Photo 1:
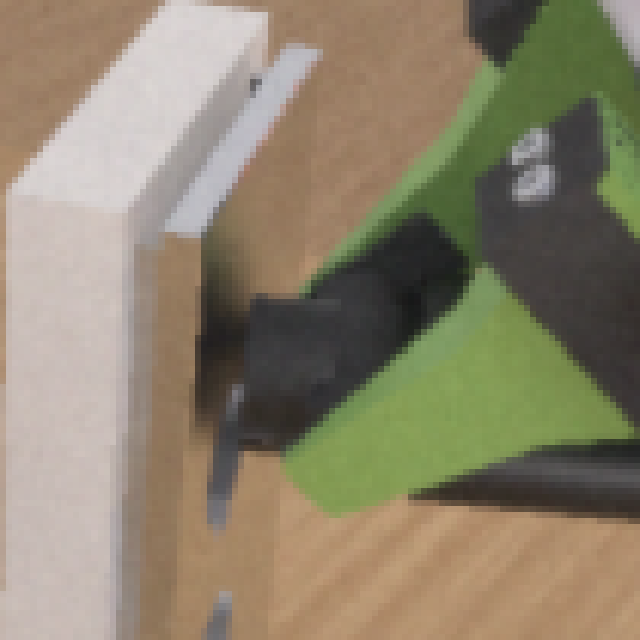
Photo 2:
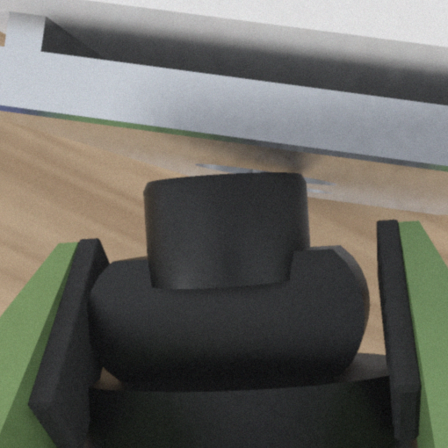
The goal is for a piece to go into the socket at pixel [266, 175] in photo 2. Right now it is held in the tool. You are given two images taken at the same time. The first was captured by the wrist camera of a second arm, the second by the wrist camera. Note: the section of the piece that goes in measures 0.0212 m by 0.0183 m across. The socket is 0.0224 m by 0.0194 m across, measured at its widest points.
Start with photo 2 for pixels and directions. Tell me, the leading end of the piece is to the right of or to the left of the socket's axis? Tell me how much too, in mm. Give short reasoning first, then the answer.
Tip at (225, 179), socket at (266, 175)
Gap along the axis ≈ 1.9 mm
Pushed straight in, it lands at (227, 162)
Its miss has a component of 39.5 px to the left
Scale that way ≈ 8.06 px/mm
Offset = 39.5 / 8.06 = 4.9 mm
=> 4.9 mm left

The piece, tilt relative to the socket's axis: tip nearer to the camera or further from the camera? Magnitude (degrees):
1 degree further

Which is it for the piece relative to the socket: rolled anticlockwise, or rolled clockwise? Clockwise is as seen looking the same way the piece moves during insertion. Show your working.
Across its tip, its midline runs from (152, 184) to (300, 173)
Matched to the socket, that would run from (150, 184) to (301, 174)
So it's rolled about 7° anticlockwise
=> Anticlockwise

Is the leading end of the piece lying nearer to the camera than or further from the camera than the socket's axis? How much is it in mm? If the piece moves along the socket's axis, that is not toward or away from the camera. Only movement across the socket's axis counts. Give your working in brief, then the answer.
Photo 2: tip at (225, 179), socket at (266, 175)
Photo 1: tip at (244, 365), socket at (228, 454)
Let g be the gap along the axis, d the offset away from photo 2's camera, and s the offset to the right in photo 2
s ≈ -4.9 mm
In photo 2 it looks 1.1 mm out along the axis: 1.0 g + 0.05 d = 1.1
In photo 1 it looks -11.4 mm across the axis (down is positive): 0.89 d - 0.46 s = -11.4
Solving: g = 1.9 mm, d = -15.3 mm
=> 15.3 mm nearer
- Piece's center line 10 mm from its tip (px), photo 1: (323, 372)
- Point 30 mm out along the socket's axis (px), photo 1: (452, 502)
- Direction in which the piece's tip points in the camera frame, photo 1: [-0.98, -0.10, 0.15]
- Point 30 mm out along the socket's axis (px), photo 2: (235, 393)
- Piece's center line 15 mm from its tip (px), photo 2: (233, 311)
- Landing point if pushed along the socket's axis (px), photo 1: (229, 362)
